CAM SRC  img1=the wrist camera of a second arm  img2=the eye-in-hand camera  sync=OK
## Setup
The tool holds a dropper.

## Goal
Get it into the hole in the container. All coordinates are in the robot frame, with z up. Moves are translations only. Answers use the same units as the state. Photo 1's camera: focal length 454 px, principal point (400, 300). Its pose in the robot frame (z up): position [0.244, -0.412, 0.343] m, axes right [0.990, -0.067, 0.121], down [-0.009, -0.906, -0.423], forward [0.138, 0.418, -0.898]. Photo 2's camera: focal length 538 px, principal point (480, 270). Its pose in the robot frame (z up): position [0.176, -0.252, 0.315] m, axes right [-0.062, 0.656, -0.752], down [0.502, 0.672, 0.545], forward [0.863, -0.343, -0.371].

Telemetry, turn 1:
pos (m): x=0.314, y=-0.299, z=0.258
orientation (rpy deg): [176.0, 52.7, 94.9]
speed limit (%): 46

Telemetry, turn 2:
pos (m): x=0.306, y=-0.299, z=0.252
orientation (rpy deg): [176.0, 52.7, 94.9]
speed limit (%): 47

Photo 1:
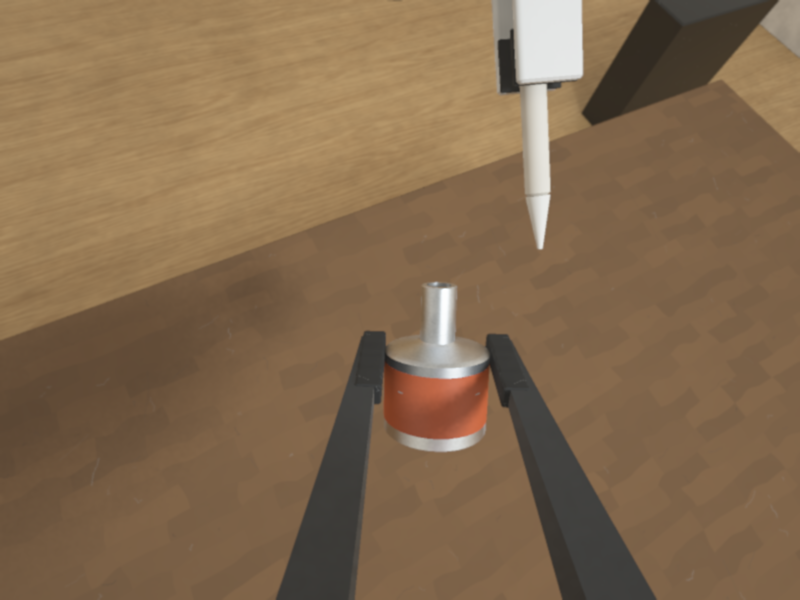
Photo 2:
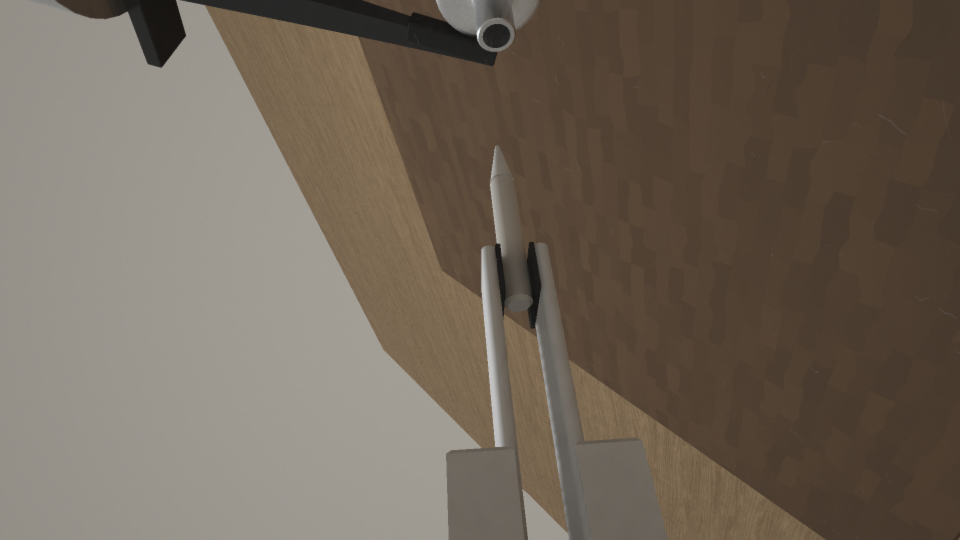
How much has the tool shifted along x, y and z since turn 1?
x=-0.008, y=0.000, z=-0.006
